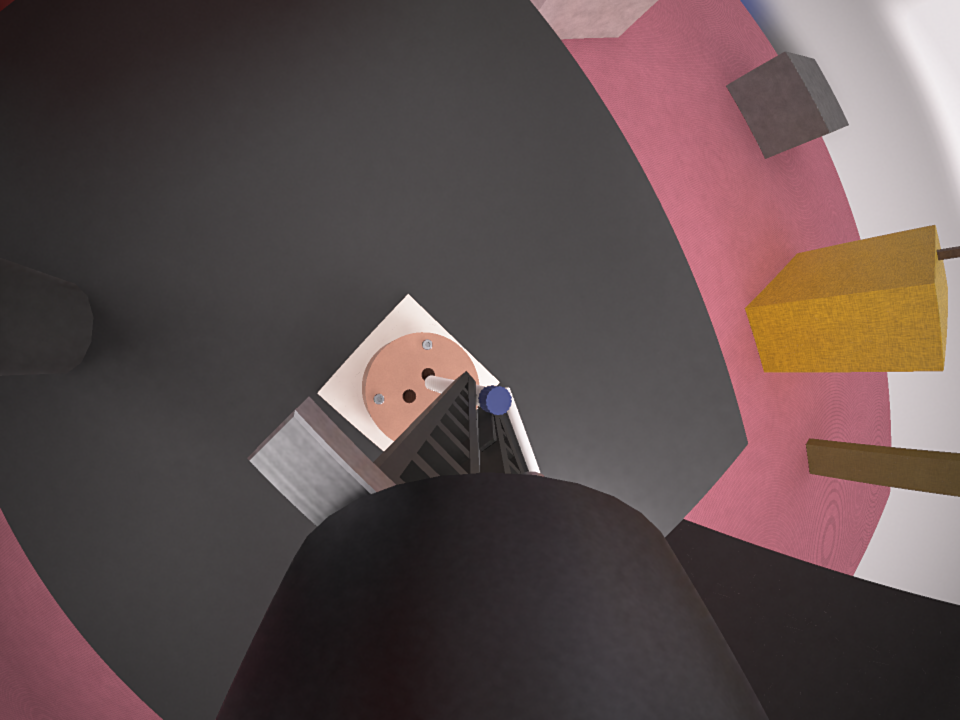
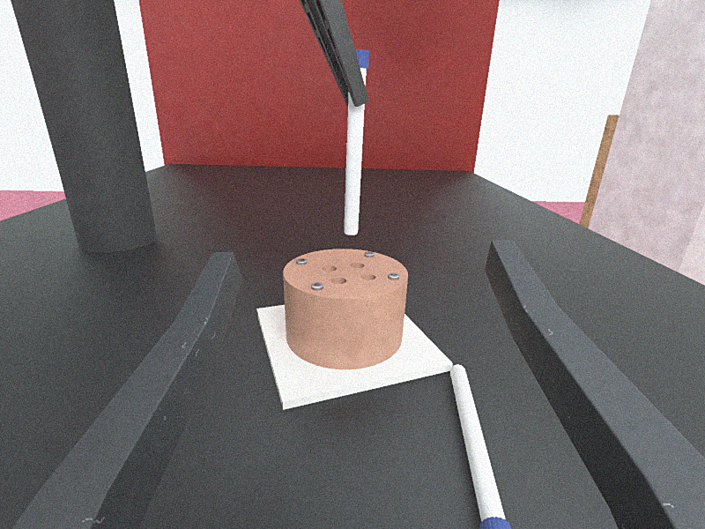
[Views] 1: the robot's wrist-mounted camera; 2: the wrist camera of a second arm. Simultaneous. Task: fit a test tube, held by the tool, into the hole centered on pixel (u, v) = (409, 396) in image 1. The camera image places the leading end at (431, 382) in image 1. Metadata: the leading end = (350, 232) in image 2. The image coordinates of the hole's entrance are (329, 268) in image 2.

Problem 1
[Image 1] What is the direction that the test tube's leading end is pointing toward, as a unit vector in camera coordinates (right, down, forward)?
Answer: [-0.37, -0.02, 0.93]
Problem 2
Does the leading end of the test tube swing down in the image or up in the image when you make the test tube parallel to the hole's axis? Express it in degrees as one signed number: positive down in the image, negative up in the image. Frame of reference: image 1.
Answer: 2
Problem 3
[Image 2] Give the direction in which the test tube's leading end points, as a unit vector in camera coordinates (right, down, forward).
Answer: [-0.04, 0.90, 0.43]
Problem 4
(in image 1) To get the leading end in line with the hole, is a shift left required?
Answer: Yes
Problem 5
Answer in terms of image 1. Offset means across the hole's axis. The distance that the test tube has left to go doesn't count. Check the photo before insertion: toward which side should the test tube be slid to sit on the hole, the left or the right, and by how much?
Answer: The left, 9 mm
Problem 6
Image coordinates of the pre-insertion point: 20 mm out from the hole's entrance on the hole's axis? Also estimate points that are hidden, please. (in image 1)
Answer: (415, 398)
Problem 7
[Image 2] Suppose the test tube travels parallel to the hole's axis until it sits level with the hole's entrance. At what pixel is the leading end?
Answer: (349, 266)
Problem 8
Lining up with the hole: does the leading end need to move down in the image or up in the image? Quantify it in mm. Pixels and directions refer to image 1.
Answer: Down, 9 mm
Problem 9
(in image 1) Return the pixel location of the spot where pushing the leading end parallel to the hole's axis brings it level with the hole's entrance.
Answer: (423, 381)
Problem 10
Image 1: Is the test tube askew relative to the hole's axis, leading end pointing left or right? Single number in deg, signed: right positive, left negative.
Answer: -2
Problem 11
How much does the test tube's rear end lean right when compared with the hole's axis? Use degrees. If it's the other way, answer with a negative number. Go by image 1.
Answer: 2
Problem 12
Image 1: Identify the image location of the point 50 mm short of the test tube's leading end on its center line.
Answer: (459, 390)
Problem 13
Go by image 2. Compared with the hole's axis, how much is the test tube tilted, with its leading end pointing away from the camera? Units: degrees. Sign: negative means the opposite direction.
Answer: 3
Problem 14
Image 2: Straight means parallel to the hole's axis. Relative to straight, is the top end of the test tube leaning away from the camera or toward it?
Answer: It leans 3 degrees toward the camera.
